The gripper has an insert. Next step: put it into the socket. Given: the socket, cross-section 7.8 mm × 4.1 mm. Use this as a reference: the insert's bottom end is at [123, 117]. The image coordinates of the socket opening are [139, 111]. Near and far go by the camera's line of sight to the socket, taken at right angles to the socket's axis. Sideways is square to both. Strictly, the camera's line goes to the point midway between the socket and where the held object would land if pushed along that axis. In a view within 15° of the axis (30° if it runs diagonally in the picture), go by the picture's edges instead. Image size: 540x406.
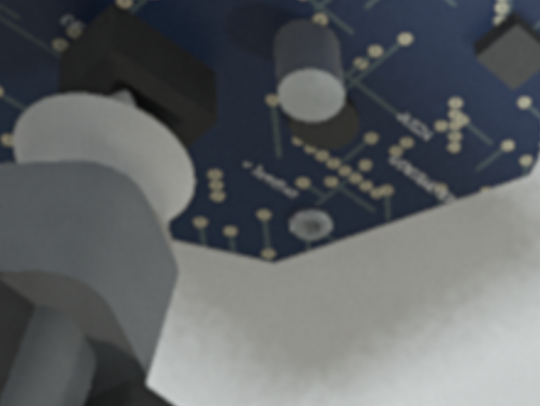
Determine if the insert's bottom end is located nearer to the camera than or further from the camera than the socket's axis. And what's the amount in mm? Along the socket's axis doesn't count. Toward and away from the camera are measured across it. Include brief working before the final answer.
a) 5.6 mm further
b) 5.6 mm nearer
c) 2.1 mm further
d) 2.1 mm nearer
Tip at [123, 117], socket at [139, 111]
Gap along the axis ≈ 3.8 mm
Pushed straight in, it lands at [124, 93]
Its miss has a component of 16.4 px nearer to the camera
Scale that way ≈ 7.99 px/mm
Offset = 16.4 / 7.99 = 2.1 mm
Final answer: d
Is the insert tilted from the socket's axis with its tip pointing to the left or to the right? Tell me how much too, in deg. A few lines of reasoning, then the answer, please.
Tip at [123, 117]
30 mm back along its center line: [39, 343]
If it were straight, that would be at [113, 338]
The difference has a component of 74.5 px to the left
At about 13.36 px/mm, that's 74.5 / 13.36 = 5.6 mm
Its tail end leans asin(5.6 / 30) = 11° that way, so its tip points to the right
Final answer: 11° right
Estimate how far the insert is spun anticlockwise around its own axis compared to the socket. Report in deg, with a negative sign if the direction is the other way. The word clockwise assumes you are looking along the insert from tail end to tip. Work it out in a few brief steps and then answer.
Across its tip, its midline runs from [107, 117] to [139, 116]
Matched to the socket, that would run from [113, 124] to [133, 109]
So it's rolled about 35° clockwise
Final answer: -35
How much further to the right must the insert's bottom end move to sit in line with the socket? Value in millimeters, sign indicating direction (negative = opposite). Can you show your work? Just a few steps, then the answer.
Tip at [123, 117], socket at [139, 111]
Gap along the axis ≈ 3.8 mm
Pushed straight in, it lands at [124, 93]
Its miss has a component of 15.7 px to the left
Scale that way ≈ 11.0 px/mm
Offset = 15.7 / 11.0 = 1.4 mm
Final answer: 1.4
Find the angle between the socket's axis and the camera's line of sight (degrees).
38
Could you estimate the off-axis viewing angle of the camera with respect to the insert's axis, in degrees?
42
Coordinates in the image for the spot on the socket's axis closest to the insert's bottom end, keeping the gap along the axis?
[138, 135]
